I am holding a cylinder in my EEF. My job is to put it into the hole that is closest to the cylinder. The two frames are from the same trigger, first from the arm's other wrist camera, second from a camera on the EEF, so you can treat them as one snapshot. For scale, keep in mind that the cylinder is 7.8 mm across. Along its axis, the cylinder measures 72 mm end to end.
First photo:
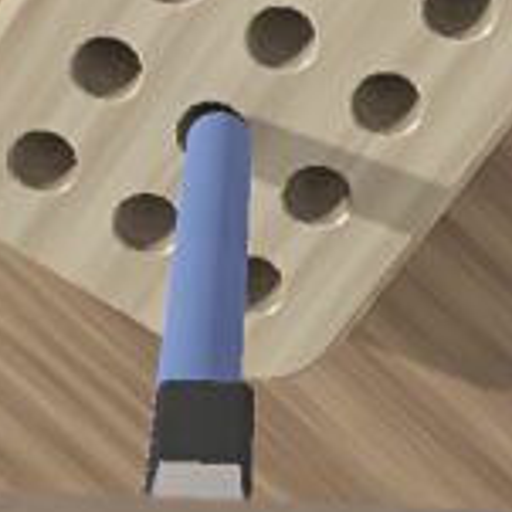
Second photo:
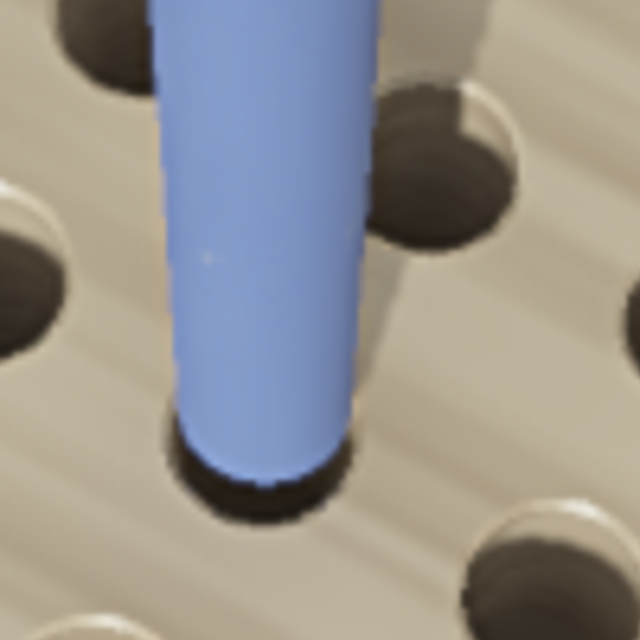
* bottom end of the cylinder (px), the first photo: (219, 140)
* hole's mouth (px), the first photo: (213, 134)
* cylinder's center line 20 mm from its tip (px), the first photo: (212, 232)
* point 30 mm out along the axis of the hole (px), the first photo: (184, 277)
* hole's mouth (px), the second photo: (263, 433)
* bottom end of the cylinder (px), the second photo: (264, 403)
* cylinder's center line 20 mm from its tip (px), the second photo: (265, 190)
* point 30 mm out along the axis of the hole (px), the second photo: (263, 137)
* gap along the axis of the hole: 1.2 mm
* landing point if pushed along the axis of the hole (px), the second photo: (264, 413)
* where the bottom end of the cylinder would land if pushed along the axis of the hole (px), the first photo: (220, 135)
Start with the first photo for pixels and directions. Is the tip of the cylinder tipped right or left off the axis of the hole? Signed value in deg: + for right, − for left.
-3
